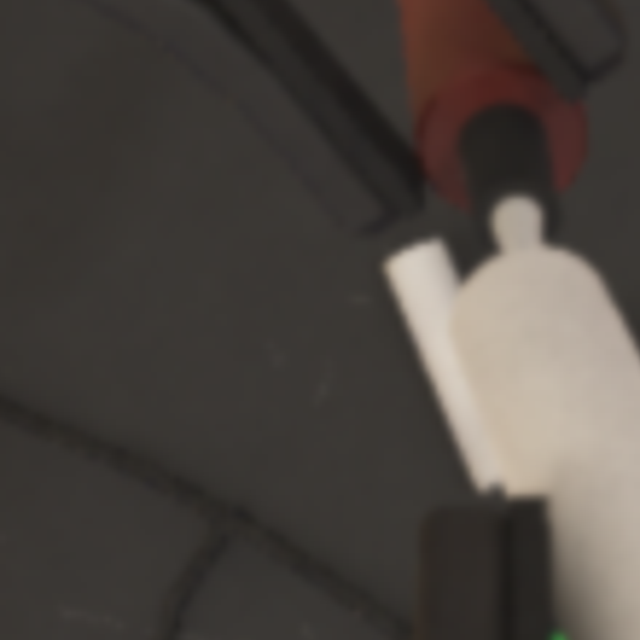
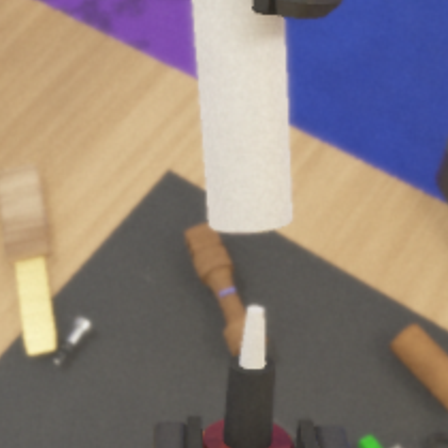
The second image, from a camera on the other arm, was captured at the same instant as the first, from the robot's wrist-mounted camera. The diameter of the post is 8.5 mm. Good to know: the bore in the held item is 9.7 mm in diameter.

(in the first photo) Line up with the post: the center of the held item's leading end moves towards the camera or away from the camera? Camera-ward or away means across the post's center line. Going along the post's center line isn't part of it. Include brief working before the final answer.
The first photo: leading end at [527, 316], post at [528, 276]
The second photo: leading end at [250, 223], post at [255, 309]
Let g be the gap along the axis, d the offset away from the first photo's camera, and s the offset to the right in the first photo
s ≈ -0.6 mm
In the first photo it looks 3.0 mm out along the axis: 0.51 g + 0.86 d = 3.0
In the second photo it looks 12.4 mm out along the axis: 0.92 g + 0.36 d + 0.14 s = 12.4
Solving: g = 15.9 mm, d = -5.9 mm
Answer: away
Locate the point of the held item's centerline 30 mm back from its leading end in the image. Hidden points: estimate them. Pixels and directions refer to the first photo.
[637, 562]
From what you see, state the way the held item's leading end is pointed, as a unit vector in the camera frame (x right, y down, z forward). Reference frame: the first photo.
[-0.18, -0.45, 0.87]
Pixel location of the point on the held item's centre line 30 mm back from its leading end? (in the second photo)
[238, 5]
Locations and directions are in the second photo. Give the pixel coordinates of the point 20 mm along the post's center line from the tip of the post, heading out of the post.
[263, 187]
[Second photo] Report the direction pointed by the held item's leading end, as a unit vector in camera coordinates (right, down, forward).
[0.09, 0.95, 0.30]
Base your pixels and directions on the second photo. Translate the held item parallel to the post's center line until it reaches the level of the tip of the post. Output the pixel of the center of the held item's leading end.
[244, 323]
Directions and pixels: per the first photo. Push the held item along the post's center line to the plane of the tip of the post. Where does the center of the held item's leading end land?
[508, 214]
